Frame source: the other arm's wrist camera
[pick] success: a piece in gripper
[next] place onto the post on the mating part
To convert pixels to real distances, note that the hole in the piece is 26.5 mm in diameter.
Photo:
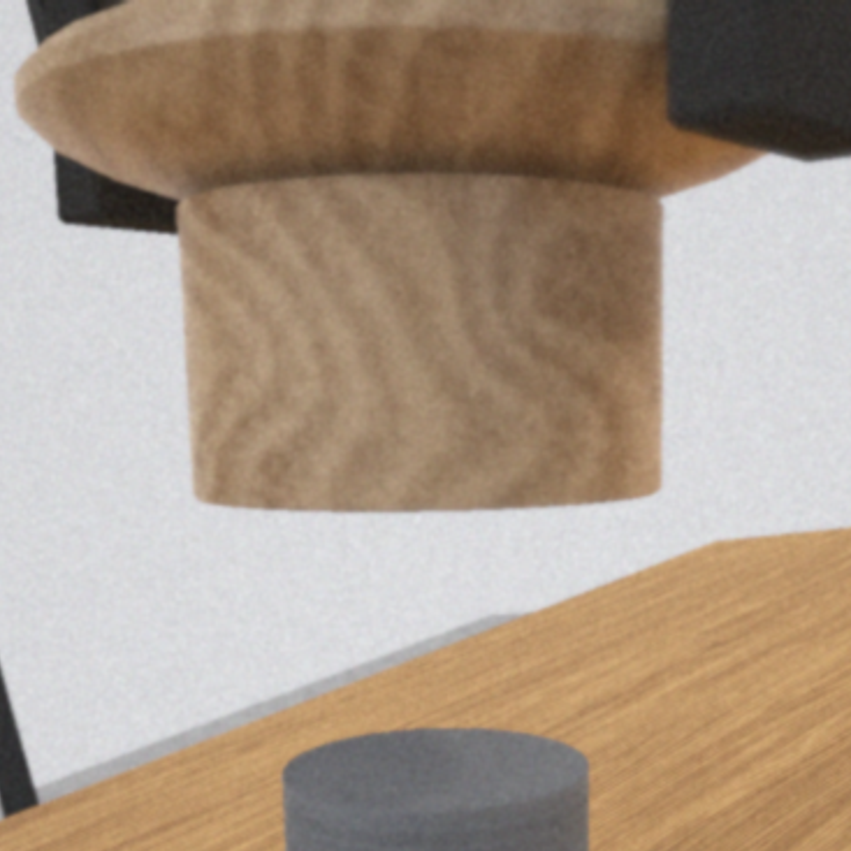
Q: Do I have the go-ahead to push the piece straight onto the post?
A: Yes. It's lined up and straight, so slide it straight on.
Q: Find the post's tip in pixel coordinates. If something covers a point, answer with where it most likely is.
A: x=436, y=764
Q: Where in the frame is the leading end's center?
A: x=430, y=492
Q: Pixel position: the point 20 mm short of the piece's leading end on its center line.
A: x=423, y=229
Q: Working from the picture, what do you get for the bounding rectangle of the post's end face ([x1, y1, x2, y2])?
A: [282, 727, 588, 811]
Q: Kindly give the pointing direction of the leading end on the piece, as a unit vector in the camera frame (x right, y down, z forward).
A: [0.01, 0.99, 0.17]
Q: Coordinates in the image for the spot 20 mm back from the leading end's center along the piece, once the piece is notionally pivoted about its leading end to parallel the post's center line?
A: x=423, y=229
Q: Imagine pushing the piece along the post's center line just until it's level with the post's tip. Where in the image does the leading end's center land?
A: x=436, y=764
